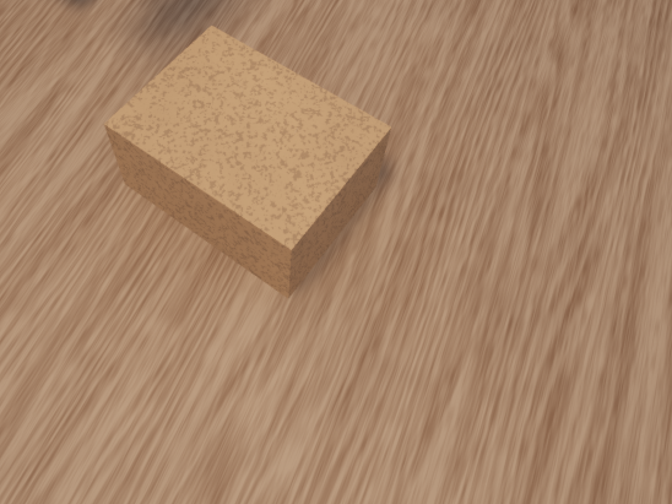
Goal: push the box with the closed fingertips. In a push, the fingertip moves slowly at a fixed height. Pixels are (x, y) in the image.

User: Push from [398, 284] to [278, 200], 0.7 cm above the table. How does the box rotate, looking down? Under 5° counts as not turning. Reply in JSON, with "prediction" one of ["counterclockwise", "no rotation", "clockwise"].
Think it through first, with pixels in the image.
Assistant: In the image, it goes mostly left.
The center of mass is at [248, 157]. Projected to the push's height, it's at [249, 178].
The push's line passes through the center of mass.
Pushing left, through the center of mass, slides it with almost no turn.
Answer: {"prediction": "no rotation"}
